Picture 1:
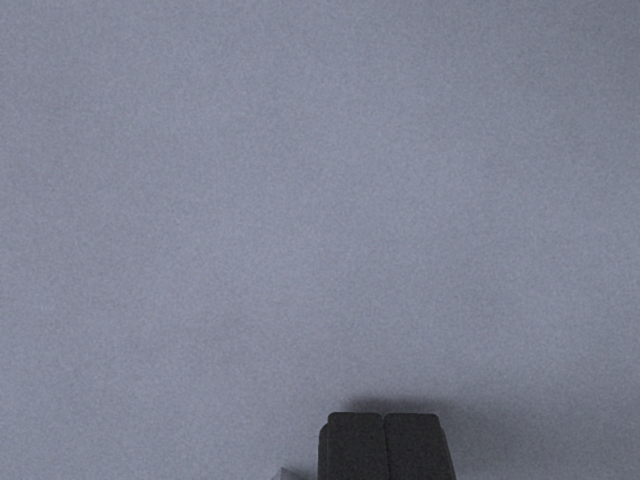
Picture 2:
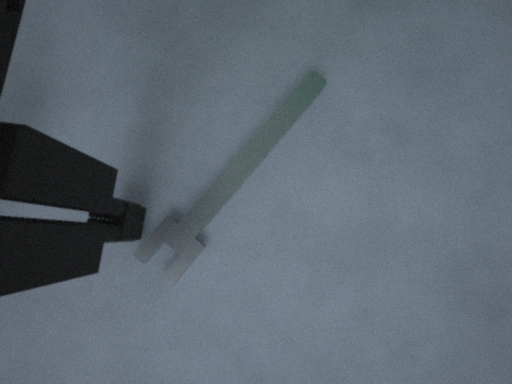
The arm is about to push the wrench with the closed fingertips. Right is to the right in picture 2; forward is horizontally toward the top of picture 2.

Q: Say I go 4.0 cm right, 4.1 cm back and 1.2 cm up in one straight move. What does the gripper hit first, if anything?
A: The wrench
